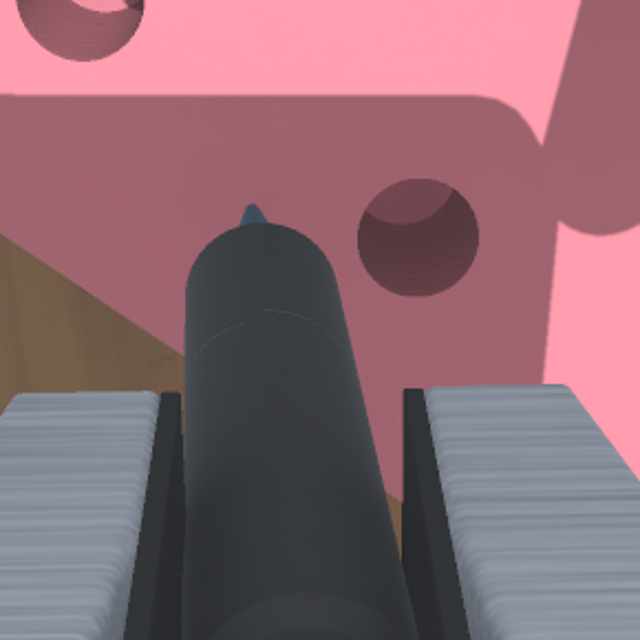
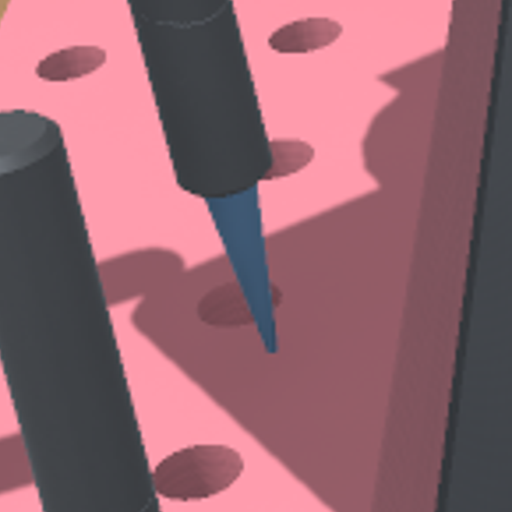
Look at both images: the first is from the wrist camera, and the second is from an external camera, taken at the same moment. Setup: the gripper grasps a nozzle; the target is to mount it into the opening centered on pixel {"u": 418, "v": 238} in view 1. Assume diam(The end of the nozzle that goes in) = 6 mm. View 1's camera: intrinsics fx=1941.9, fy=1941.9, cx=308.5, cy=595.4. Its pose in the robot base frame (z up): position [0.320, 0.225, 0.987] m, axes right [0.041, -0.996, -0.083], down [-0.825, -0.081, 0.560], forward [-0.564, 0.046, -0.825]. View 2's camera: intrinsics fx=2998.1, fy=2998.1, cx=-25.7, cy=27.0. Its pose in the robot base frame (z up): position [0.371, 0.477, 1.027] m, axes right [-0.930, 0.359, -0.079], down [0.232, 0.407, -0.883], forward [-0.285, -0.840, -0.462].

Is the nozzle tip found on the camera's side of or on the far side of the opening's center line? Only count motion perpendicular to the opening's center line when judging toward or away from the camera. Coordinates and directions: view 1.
Camera's side

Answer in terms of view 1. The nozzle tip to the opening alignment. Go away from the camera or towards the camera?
Away

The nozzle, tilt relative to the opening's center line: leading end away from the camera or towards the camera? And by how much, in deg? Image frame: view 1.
0 degrees

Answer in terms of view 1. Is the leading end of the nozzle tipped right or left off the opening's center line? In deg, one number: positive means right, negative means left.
-2

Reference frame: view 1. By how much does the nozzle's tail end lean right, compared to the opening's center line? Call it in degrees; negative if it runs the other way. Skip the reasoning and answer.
2
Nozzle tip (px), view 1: [252, 211]
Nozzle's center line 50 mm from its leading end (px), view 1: [279, 456]
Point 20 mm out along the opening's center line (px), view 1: [437, 321]
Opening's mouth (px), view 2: [239, 302]
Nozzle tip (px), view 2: [272, 350]
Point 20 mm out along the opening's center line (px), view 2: [200, 145]
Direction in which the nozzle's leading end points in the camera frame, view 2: [0.26, 0.88, 0.39]
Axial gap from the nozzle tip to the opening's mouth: 1 mm
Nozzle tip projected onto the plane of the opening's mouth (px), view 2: [274, 359]
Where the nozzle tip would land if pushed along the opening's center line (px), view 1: [252, 207]
